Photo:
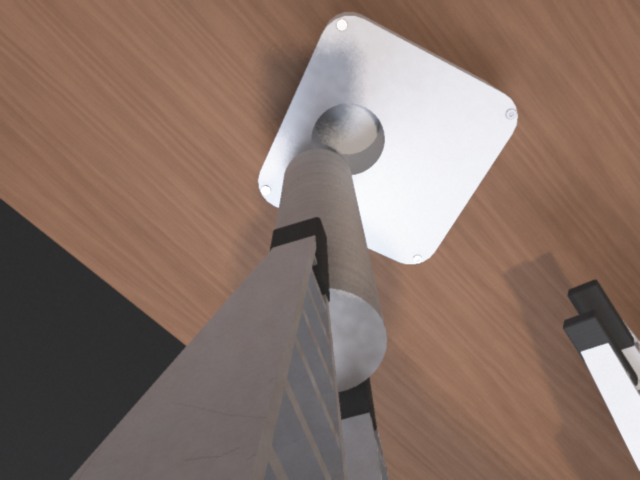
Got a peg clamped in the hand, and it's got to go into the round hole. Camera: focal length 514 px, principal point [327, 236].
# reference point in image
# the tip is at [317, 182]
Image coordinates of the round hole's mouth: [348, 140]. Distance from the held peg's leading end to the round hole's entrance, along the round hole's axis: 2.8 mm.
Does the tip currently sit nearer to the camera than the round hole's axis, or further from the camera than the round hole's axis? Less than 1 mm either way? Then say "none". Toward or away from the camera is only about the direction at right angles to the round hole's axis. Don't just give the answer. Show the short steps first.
Tip at [317, 182], round hole at [348, 140]
Gap along the axis ≈ 2.8 mm
Pushed straight in, it lands at [318, 180]
Its miss has a component of 41.7 px further from the camera
Scale that way ≈ 2.23 px/mm
Offset = 41.7 / 2.23 = 18.7 mm
Final answer: further

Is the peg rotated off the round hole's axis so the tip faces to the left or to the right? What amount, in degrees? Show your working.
Tip at [317, 182]
30 mm back along its center line: [318, 208]
If it were straight, that would be at [314, 209]
The difference has a component of 4.4 px to the right
At about 2.62 px/mm, that's 4.4 / 2.62 = 1.7 mm
Its tail end leans asin(1.7 / 30) = 3° that way, so its tip points to the left
Final answer: 3° left

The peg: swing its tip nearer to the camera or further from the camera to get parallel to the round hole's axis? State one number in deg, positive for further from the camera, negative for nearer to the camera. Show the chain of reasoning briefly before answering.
Tip at [317, 182]
30 mm back along its center line: [318, 208]
If it were straight, that would be at [314, 209]
The difference has a component of 1.5 px nearer to the camera
At about 2.41 px/mm, that's 1.5 / 2.41 = 0.6 mm
Its tail end leans asin(0.6 / 30) = 1° that way, so its tip points further from the camera
Final answer: -1
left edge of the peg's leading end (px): [283, 180]
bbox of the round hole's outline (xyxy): [311, 103, 384, 175]
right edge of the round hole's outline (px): [384, 143]
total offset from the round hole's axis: 22.0 mm
